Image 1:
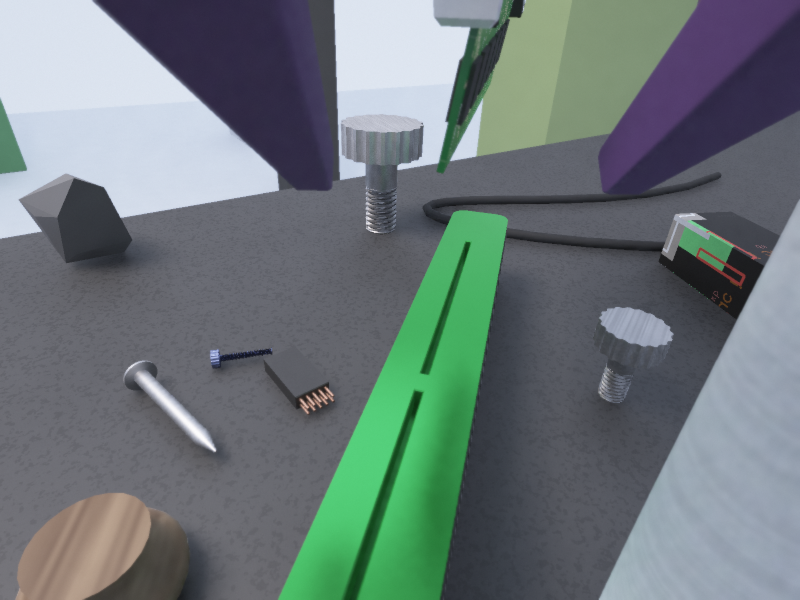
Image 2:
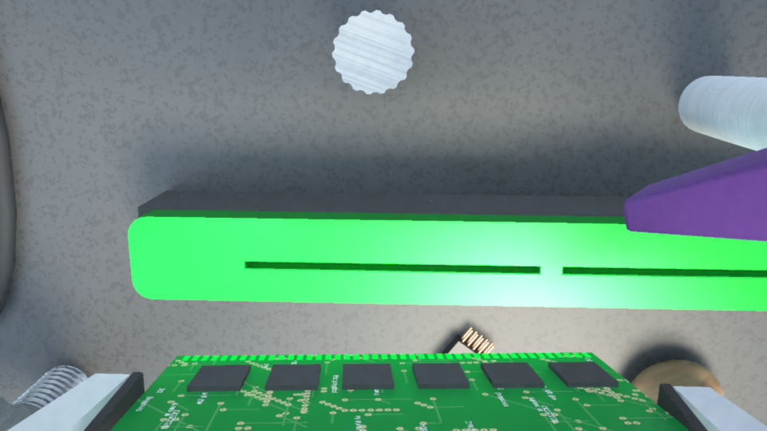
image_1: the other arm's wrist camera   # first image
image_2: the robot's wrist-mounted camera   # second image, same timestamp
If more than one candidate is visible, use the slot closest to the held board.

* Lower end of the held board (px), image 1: [470, 117]
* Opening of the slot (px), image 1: [451, 292]
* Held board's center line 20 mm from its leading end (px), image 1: [489, 42]
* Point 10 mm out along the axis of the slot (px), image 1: [454, 268]
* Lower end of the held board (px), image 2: [387, 357]
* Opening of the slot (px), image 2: [391, 267]
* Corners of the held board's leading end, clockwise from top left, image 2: [187, 355], [581, 352], [581, 359], [188, 362]
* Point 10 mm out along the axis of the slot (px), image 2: [391, 278]
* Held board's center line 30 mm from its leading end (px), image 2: [397, 409]
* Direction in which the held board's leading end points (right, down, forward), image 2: [-0.05, -0.08, 1.00]
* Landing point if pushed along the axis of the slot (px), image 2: [392, 267]
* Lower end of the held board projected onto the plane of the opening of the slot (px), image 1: [451, 293]

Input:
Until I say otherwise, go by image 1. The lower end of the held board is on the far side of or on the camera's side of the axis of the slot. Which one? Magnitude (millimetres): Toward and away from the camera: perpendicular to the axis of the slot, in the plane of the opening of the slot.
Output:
0 mm

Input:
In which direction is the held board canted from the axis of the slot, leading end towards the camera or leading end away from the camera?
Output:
Away

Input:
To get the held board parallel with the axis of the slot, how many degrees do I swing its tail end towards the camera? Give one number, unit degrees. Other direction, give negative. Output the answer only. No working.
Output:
-6

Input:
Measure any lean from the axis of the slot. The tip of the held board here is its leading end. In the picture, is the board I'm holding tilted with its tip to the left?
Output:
Yes

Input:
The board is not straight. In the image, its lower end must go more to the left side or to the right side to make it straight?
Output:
right

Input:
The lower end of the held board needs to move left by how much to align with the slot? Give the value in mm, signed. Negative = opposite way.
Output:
0

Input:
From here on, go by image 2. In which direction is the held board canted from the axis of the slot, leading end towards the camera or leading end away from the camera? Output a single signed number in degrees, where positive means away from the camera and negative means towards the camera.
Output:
+10

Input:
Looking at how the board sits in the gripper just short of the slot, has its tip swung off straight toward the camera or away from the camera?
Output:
Its tip has swung 10° away from the camera.
